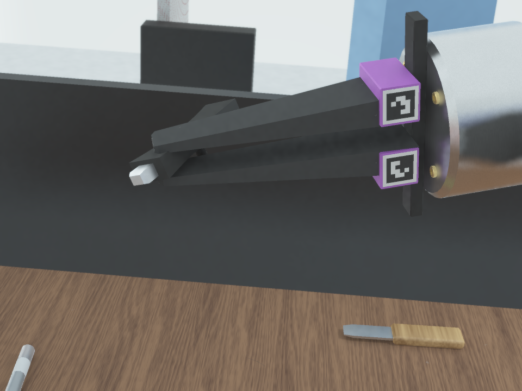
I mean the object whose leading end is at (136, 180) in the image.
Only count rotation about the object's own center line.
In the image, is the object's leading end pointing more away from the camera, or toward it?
Toward
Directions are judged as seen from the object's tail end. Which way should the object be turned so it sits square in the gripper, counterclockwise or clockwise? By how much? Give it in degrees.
Counterclockwise, 20°
